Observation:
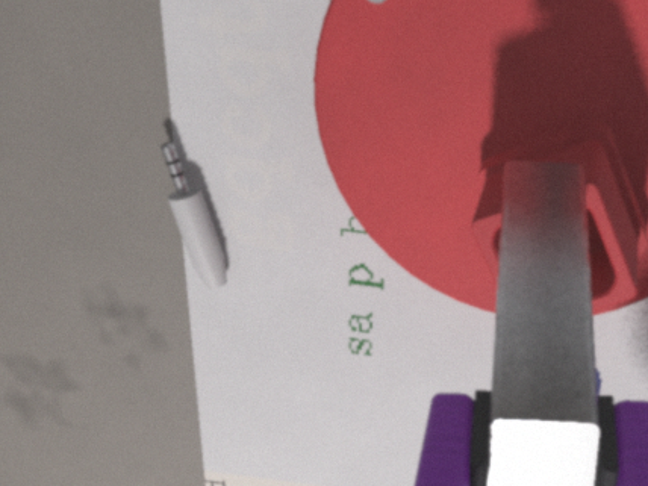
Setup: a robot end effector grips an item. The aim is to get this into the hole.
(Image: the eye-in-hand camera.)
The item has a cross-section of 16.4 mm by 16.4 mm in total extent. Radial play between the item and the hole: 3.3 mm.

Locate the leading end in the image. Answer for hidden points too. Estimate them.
[542, 198]

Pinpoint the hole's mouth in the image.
[554, 260]

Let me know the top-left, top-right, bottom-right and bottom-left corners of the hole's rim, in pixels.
[486, 230], [585, 197], [621, 289], [525, 318]

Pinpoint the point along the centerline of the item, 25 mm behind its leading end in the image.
[542, 260]

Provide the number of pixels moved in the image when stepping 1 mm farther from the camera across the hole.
4.1

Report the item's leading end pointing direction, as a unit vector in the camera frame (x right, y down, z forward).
[0.01, -0.64, 0.77]

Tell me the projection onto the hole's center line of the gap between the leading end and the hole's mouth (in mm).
5.0

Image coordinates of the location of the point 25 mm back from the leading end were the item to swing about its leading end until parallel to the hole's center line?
[532, 250]

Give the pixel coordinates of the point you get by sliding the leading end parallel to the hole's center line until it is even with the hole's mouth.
[544, 188]

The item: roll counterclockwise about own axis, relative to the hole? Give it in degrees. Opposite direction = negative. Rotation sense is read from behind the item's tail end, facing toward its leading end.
-24.4

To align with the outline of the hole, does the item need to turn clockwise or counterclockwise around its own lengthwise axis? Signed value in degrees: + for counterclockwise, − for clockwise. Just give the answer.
24.4

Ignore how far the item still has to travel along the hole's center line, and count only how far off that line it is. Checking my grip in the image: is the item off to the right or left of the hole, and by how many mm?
Left, 4.9 mm

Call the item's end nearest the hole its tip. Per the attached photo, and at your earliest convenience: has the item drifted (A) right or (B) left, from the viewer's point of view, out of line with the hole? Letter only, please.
B

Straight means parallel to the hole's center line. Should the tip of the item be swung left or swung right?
It should be swung right.

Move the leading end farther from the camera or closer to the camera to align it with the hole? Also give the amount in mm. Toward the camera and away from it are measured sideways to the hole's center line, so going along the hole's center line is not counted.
16.0 mm farther

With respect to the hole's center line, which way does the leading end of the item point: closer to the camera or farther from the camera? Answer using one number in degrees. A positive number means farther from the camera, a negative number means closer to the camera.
-4.1

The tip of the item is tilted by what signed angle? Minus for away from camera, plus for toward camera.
+4.1°
